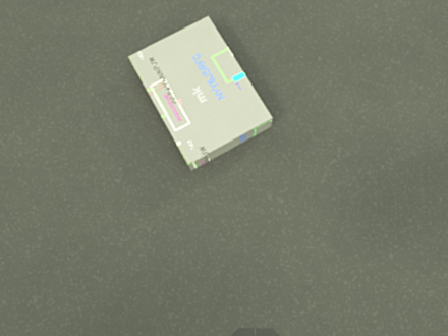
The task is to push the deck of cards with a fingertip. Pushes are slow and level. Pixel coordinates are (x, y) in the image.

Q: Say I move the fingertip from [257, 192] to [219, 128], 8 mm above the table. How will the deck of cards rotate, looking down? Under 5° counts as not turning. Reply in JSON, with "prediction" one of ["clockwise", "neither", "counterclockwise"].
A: {"prediction": "neither"}
